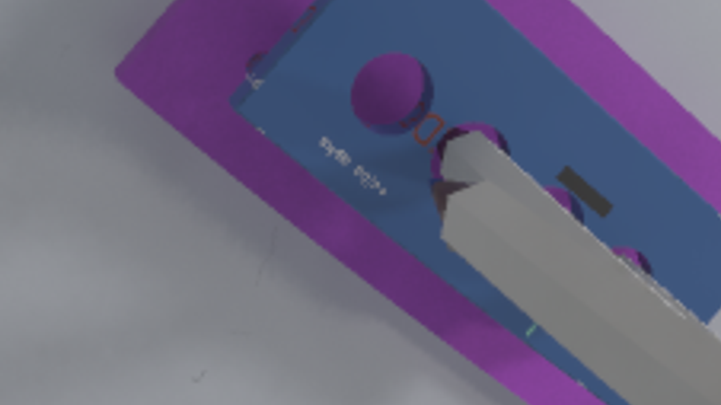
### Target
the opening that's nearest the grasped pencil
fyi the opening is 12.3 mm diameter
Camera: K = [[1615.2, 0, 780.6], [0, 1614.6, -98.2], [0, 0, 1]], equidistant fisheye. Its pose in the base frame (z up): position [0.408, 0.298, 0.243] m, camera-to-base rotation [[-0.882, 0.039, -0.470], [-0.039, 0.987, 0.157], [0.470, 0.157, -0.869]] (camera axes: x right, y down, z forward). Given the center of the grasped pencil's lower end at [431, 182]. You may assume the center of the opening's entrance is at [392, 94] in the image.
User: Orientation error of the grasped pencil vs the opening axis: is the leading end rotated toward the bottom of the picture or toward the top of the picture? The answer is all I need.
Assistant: Down
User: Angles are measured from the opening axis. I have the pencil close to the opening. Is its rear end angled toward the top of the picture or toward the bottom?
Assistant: Top
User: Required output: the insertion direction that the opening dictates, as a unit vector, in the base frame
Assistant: [0.00, 0.00, -1.00]
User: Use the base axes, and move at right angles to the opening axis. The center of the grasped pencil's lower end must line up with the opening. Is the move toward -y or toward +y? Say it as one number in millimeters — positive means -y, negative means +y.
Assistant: 2.6
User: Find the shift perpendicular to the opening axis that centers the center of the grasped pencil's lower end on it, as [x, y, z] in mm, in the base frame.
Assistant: [-3.1, -2.6, 0.0]
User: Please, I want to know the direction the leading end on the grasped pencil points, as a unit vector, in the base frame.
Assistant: [0.00, 0.10, -1.00]
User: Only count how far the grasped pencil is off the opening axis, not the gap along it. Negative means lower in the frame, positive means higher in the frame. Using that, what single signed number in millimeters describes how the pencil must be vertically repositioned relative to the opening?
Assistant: +2.5 mm
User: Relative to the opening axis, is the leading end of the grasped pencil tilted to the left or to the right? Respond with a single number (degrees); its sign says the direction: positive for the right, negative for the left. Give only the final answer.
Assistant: 0
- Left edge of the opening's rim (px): [350, 99]
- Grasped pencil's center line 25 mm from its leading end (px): [492, 231]
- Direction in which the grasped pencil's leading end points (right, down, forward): [-0.47, -0.06, 0.88]
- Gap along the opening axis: 30.8 mm
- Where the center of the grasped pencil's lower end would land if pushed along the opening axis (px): [372, 114]
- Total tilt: 6°
